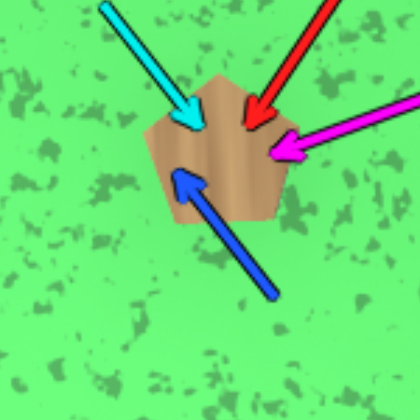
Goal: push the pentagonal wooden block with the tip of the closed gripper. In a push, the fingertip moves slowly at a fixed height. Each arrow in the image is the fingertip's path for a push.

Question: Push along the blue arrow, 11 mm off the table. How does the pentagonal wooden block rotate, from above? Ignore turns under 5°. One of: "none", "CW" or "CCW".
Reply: CW
